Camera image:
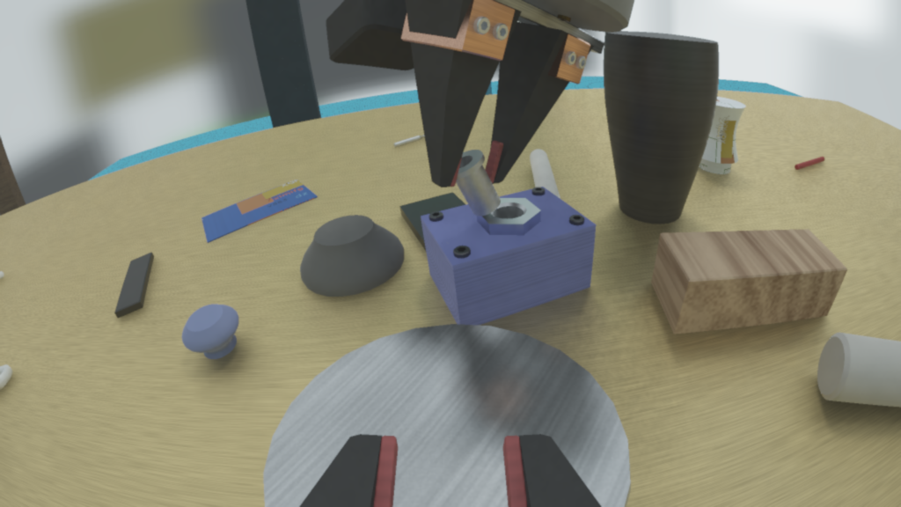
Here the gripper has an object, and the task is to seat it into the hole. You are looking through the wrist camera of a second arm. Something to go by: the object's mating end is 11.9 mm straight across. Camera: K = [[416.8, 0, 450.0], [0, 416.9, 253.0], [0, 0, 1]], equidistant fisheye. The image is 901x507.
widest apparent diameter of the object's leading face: 30 px
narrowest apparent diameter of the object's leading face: 15 px
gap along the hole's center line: 2.3 mm

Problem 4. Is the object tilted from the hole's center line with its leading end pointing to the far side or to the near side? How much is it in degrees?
far side, 8 degrees

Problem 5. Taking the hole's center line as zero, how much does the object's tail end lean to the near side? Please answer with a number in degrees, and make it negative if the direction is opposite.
+8
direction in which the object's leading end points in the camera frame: [0.45, 0.70, 0.56]
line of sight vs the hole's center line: 63 degrees
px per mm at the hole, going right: 2.5
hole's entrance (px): [508, 210]
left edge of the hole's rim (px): [492, 211]

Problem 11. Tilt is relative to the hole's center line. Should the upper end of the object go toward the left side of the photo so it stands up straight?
No

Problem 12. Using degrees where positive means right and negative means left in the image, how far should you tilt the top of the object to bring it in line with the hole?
20°
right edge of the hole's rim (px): [523, 209]
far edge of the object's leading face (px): [485, 198]
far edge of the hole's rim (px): [507, 203]
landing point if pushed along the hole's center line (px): [487, 211]
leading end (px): [486, 205]
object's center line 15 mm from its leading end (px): [470, 175]
